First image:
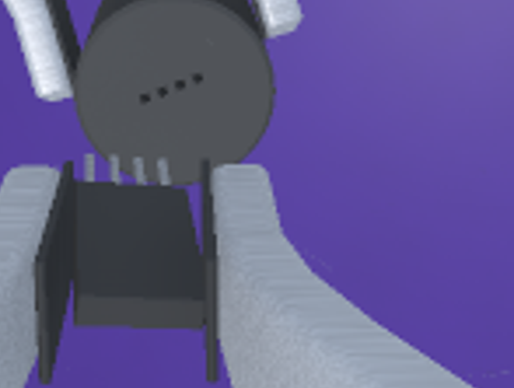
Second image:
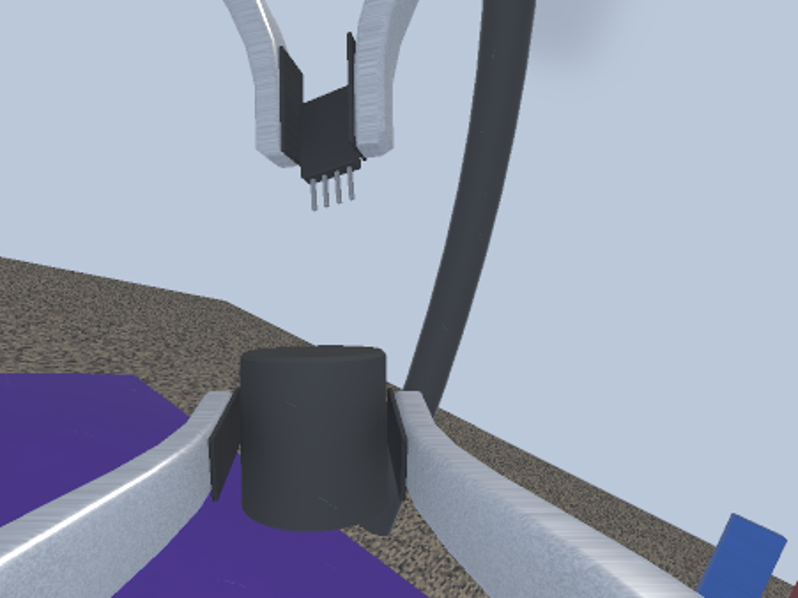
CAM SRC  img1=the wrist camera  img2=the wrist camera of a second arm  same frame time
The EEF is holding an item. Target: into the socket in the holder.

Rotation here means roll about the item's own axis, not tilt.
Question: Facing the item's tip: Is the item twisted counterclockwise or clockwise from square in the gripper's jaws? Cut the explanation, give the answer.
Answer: counterclockwise
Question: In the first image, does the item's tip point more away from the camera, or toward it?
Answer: away
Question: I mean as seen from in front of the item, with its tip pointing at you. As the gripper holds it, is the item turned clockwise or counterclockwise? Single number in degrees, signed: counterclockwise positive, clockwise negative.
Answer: 10
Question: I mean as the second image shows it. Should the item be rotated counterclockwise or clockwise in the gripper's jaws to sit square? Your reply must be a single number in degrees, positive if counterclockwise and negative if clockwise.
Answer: -10
